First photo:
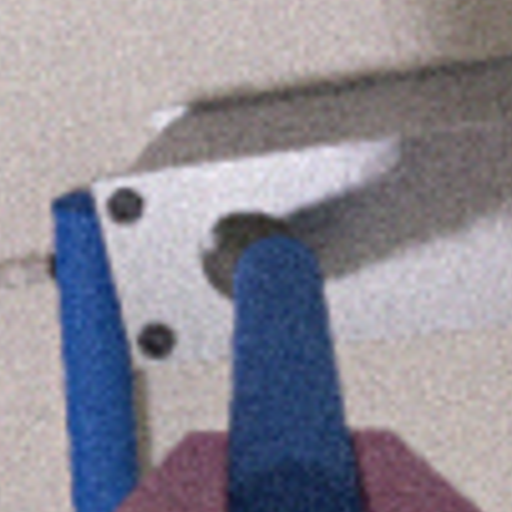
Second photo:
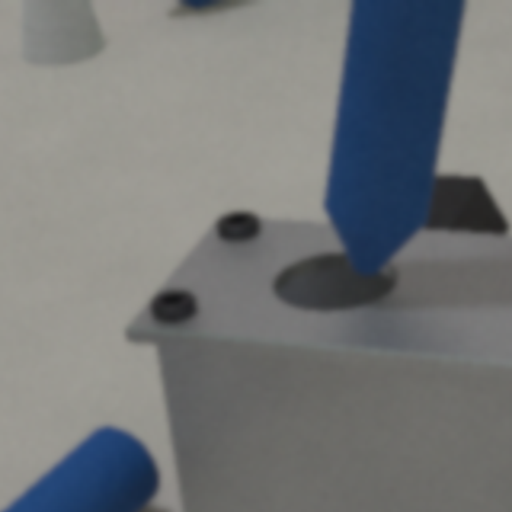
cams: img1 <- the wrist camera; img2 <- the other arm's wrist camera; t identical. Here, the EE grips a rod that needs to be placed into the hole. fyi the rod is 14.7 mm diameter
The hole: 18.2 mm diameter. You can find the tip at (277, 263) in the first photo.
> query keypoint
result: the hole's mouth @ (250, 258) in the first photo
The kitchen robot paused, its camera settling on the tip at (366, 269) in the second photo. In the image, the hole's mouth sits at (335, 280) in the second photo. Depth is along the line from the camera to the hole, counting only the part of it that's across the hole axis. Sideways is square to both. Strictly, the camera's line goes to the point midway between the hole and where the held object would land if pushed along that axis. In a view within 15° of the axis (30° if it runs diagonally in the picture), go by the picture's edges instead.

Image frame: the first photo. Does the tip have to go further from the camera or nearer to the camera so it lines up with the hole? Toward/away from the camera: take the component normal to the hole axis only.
Further

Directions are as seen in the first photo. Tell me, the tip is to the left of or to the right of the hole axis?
Right

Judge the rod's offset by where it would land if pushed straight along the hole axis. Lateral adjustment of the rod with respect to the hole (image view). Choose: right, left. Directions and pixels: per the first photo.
Left

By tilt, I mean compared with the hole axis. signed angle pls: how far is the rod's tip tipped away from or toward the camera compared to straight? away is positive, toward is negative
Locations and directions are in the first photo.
+10°

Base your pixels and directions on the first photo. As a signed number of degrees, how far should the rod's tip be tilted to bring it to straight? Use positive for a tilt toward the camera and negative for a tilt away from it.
+10°

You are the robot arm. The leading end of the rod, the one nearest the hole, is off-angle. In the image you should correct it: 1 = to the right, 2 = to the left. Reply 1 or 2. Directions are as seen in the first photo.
1

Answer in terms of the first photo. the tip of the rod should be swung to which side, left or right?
right
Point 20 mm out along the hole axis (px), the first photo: (227, 305)
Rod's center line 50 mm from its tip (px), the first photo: (284, 370)
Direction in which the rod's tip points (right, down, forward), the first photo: [-0.05, -0.15, 0.99]
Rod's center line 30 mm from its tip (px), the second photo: (399, 59)
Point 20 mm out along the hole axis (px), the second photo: (323, 146)
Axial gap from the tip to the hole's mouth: 2.5 mm
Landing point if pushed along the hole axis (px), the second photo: (367, 285)
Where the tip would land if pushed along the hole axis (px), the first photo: (279, 258)

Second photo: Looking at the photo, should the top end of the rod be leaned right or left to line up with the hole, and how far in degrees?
Left, 12°

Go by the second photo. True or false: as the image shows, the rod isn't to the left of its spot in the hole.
True

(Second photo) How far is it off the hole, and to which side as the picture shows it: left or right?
4.5 mm to the right
